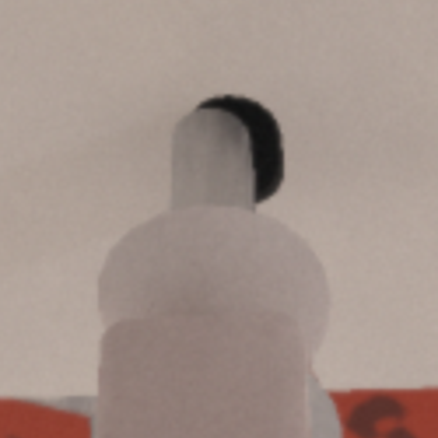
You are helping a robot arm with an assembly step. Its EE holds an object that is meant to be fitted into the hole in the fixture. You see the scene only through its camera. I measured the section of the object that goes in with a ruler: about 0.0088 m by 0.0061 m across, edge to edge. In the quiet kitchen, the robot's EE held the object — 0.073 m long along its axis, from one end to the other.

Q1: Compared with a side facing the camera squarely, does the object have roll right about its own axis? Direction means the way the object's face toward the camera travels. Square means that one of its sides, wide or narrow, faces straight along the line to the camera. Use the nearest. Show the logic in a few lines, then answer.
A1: Across its tip, its midline runs from [175, 158] to [249, 153]
Square to the camera, that would run from [175, 155] to [249, 156]
So it's rolled about 5° left
Answer: no
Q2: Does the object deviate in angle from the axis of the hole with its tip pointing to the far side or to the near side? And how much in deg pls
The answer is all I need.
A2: 2° to the far side
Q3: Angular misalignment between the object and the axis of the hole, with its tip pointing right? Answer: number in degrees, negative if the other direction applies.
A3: -3
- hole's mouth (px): [234, 153]
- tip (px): [212, 155]
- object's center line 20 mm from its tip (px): [215, 328]
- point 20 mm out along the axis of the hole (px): [222, 331]
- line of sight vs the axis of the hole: 37°
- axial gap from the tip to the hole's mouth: 0.4 mm
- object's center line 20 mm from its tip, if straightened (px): [198, 335]
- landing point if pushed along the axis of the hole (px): [213, 152]
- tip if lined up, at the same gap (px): [234, 156]
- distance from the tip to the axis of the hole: 1.7 mm
